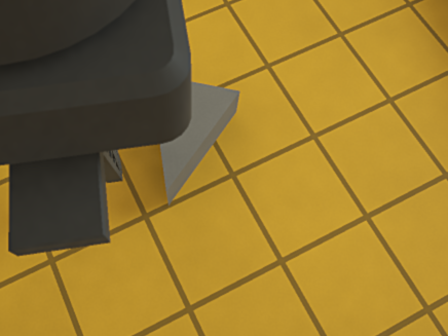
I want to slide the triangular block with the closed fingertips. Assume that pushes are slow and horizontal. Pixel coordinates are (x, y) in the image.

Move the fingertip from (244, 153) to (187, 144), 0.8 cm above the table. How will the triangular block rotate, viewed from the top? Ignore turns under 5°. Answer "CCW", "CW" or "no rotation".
CW
